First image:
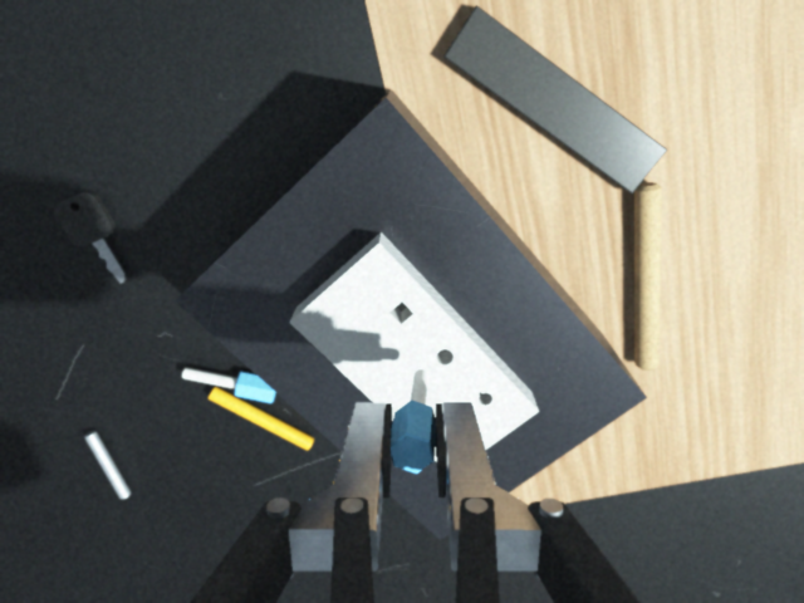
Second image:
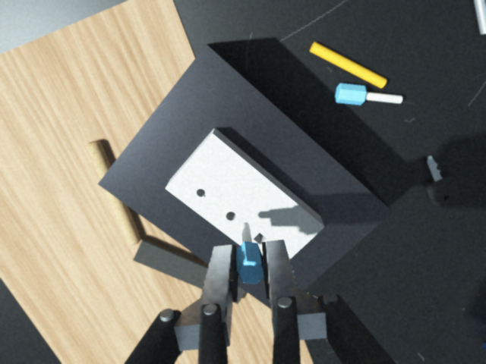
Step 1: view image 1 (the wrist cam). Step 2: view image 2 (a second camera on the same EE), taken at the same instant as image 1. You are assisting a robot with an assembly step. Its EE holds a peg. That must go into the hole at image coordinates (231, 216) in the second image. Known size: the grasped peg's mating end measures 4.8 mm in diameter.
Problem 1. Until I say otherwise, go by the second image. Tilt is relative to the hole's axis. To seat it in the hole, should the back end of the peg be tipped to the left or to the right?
left

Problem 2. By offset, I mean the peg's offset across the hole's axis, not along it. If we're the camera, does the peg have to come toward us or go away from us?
away from us

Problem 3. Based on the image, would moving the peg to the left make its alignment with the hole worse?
No

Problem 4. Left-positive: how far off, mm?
-7.8 mm
